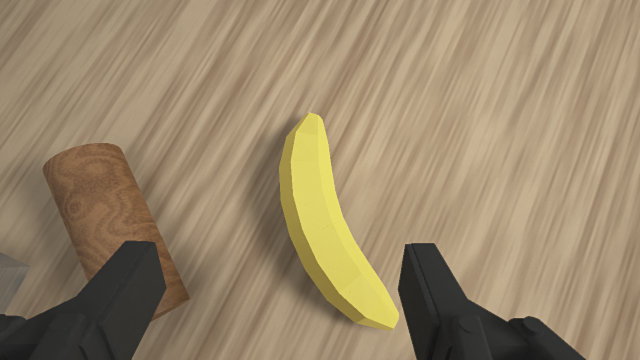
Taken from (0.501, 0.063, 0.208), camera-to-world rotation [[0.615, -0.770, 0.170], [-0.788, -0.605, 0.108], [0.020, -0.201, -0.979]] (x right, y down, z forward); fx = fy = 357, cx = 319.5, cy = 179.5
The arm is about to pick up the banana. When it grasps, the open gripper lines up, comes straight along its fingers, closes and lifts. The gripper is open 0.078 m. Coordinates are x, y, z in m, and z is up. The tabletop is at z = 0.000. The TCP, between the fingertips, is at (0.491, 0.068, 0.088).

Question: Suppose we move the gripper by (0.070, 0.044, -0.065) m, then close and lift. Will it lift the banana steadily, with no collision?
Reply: No.

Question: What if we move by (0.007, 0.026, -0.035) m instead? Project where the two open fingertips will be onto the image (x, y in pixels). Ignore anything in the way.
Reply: (162, 212) and (342, 214)

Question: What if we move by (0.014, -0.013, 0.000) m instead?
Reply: (222, 255) and (458, 257)

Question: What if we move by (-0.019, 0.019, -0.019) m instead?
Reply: (111, 272) and (319, 273)
